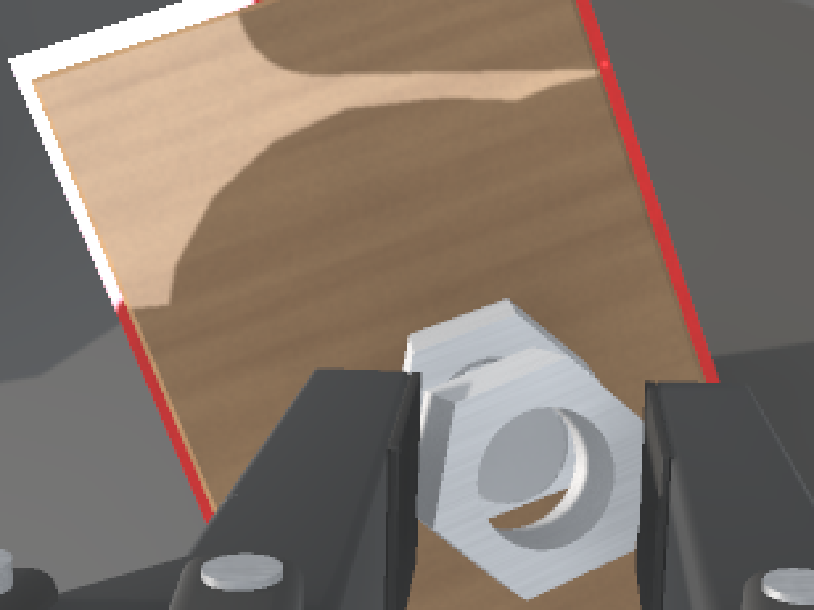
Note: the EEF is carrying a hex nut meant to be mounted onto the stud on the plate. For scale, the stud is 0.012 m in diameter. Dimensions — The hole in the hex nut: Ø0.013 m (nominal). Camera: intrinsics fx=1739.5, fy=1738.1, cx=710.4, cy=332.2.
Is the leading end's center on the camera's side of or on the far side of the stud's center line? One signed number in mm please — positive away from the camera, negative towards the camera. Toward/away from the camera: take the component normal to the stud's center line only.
0.7
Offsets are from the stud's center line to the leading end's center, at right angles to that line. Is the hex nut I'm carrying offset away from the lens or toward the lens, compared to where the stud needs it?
It's offset away from the lens.
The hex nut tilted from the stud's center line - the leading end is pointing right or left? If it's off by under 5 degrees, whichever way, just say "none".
Left
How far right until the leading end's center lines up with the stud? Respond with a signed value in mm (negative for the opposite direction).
0.3
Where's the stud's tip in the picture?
(509, 446)
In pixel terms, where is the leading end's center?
(511, 461)
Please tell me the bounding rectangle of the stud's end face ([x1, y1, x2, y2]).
[448, 388, 568, 504]
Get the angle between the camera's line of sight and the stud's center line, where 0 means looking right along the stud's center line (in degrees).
15 degrees
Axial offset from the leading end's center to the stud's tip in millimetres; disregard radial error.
2.7 mm
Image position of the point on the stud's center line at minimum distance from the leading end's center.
(511, 453)
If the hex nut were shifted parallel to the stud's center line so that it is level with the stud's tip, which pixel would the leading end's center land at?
(508, 454)
